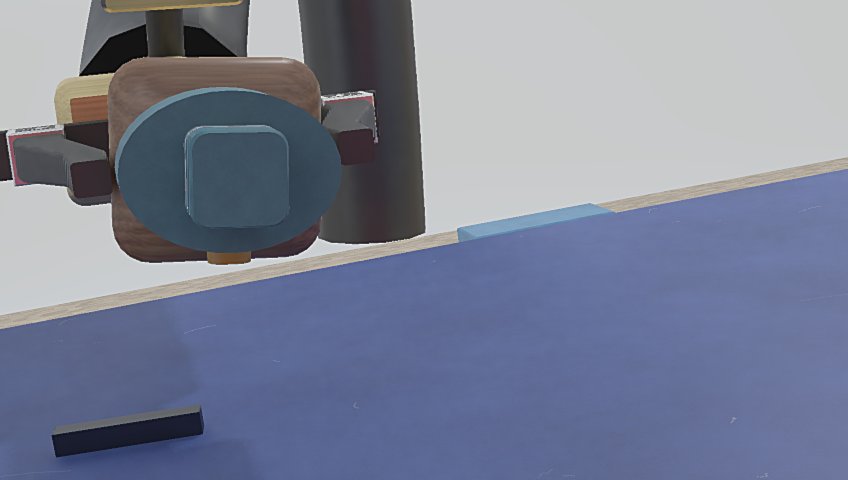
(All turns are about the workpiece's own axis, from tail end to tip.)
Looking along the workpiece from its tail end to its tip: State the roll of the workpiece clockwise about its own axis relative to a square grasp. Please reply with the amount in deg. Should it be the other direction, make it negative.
-6
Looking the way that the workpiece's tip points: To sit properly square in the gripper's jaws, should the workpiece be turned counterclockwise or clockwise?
clockwise
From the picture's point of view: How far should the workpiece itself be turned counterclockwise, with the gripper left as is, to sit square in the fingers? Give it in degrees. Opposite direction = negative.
6
